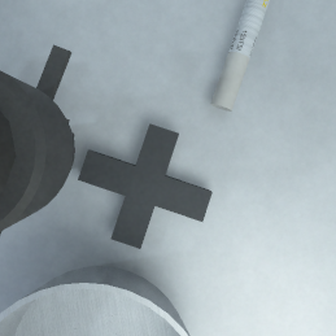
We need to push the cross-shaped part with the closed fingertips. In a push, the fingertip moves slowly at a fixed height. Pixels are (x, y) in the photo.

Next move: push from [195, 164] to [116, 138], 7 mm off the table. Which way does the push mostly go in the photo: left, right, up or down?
left

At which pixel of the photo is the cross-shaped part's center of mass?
[145, 185]

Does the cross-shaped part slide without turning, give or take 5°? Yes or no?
No
